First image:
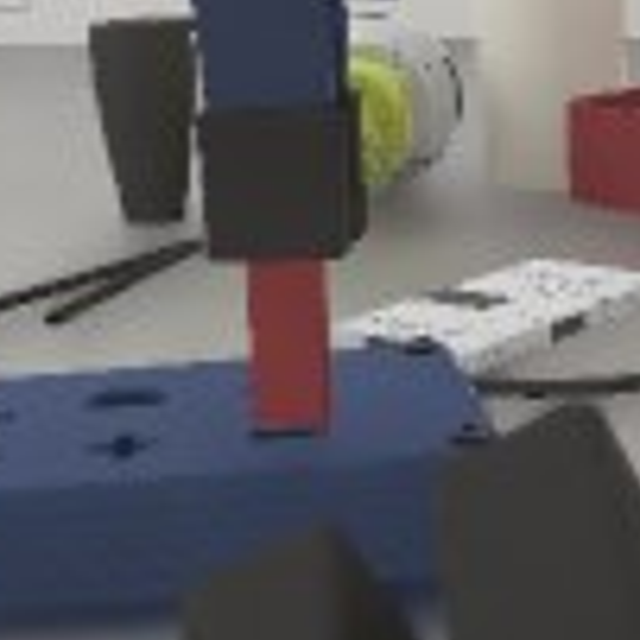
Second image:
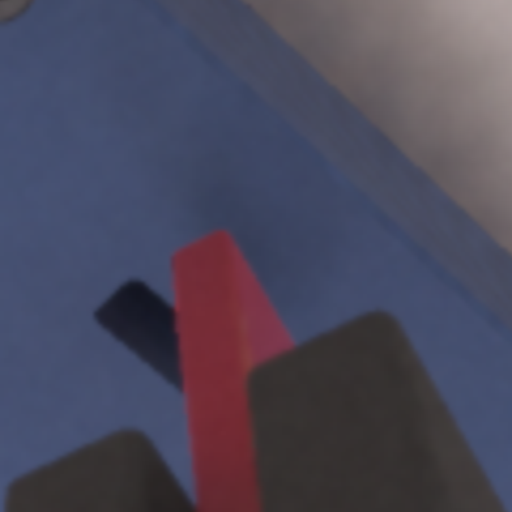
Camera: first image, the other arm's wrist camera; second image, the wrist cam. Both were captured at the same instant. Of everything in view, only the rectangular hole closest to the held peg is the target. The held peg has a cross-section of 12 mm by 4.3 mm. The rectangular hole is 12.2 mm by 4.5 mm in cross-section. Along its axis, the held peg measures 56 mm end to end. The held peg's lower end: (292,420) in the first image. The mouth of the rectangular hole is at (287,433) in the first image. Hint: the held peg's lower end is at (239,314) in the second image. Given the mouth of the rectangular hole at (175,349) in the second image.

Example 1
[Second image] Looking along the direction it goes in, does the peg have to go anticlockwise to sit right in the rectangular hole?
Yes
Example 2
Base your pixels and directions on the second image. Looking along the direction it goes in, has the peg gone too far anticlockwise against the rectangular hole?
No
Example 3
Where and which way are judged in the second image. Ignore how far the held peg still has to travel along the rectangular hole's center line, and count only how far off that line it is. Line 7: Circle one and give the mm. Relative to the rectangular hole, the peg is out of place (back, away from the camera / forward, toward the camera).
Forward, toward the camera, 4.7 mm
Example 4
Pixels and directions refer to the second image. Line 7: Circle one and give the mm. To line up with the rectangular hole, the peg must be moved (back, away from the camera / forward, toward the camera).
Back, away from the camera, 4.7 mm
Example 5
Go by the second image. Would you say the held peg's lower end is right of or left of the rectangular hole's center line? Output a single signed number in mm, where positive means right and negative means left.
4.4
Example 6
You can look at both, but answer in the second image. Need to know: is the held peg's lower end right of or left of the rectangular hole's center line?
right
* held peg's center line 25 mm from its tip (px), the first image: (286,265)
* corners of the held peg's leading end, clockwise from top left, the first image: (258,414), (333,417), (328,427), (252,424)
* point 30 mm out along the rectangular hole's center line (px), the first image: (275,249)
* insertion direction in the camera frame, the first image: [0.06, 0.97, 0.23]
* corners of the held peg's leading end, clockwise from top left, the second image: (166,256), (224,226), (309,369), (252,398)
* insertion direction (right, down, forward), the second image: [0.01, -0.44, 0.90]
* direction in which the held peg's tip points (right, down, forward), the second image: [-0.02, -0.38, 0.92]
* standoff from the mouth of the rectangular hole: 4.0 mm
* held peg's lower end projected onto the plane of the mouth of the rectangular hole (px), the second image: (236,284)
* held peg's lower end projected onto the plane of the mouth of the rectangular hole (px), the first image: (294,445)
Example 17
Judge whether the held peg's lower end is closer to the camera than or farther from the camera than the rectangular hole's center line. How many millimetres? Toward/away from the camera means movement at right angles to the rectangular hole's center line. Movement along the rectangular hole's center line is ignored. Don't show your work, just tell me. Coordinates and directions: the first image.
closer, 6.4 mm
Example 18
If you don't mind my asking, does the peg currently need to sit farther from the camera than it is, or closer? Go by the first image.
farther
